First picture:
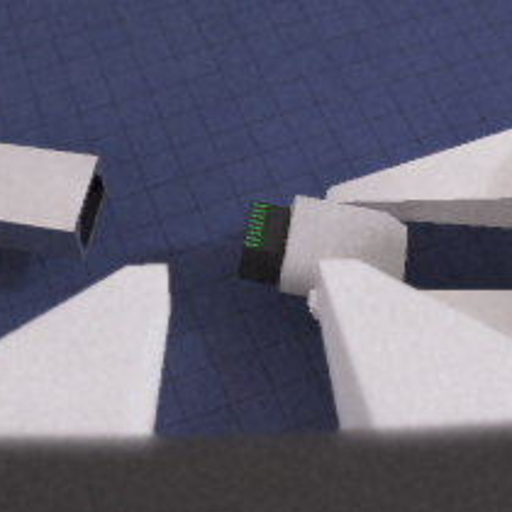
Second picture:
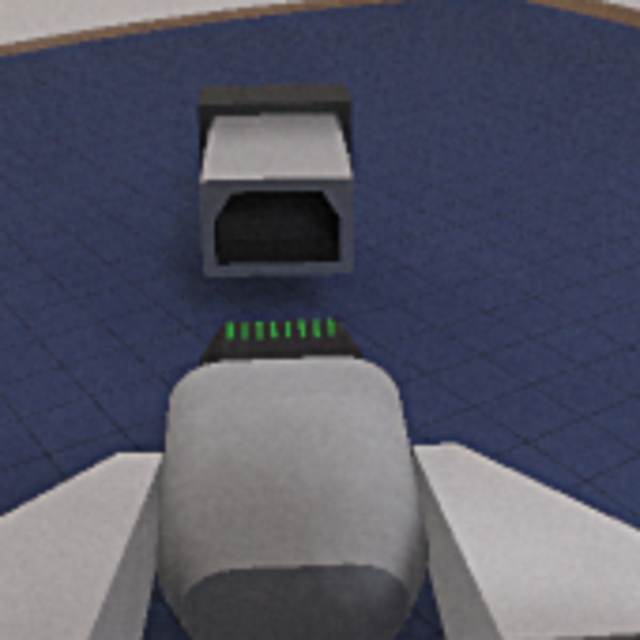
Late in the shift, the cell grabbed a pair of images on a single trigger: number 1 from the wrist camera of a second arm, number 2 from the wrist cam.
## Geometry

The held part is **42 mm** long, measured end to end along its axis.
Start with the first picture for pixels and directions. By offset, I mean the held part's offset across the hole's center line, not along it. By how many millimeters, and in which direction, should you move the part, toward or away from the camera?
1.1 mm toward the camera
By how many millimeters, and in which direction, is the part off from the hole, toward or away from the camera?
1.1 mm away from the camera
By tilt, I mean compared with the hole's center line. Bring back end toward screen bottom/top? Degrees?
Toward screen top, 1.9°
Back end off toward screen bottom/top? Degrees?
Toward screen bottom, 1.9°
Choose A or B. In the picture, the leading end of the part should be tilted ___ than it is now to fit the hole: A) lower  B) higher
A
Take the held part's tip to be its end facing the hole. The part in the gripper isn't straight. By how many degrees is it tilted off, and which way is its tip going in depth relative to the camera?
5.2°, tip toward the camera
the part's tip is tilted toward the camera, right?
yes
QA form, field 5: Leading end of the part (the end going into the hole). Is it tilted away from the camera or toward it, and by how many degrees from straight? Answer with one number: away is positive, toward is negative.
-5.2°
